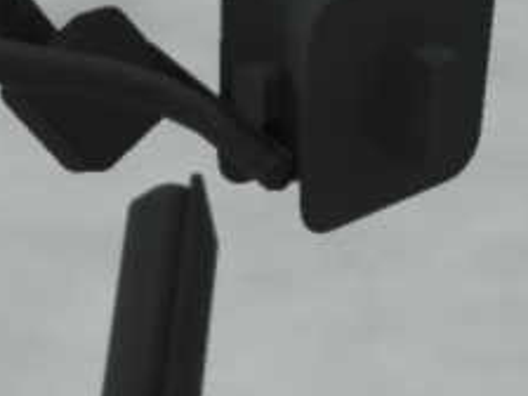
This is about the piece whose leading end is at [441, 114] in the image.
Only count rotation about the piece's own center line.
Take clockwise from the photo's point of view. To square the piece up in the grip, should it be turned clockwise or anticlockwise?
Anticlockwise

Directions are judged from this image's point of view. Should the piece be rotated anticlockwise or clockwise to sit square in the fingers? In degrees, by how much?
Anticlockwise, 29 degrees

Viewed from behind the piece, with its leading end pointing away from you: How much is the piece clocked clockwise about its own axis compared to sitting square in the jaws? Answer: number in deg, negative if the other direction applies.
-29
